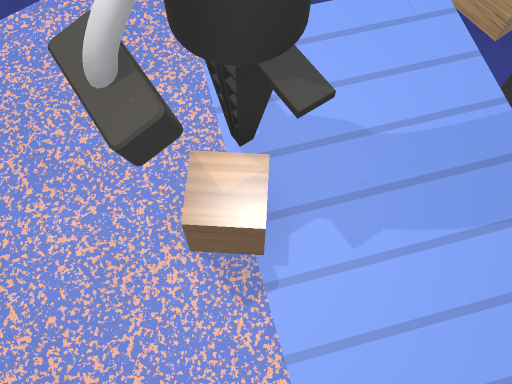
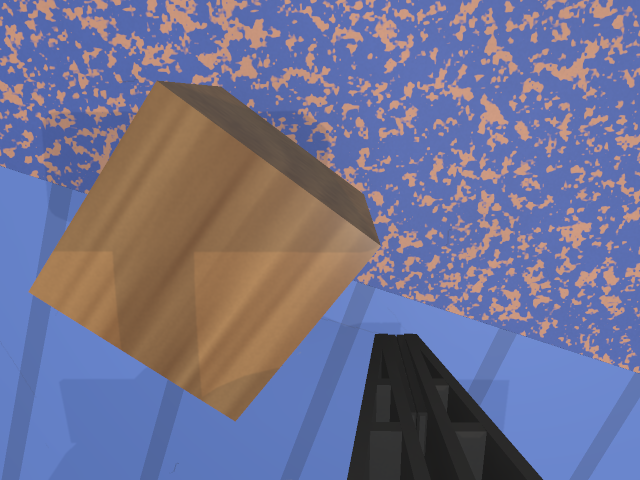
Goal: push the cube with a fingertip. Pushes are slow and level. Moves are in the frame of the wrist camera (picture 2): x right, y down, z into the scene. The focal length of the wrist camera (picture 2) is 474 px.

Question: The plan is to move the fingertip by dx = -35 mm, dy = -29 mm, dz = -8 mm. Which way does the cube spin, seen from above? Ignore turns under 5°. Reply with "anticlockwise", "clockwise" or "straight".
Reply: straight

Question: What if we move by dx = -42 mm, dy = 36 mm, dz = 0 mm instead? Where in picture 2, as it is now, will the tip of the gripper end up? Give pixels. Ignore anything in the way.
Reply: (253, 473)
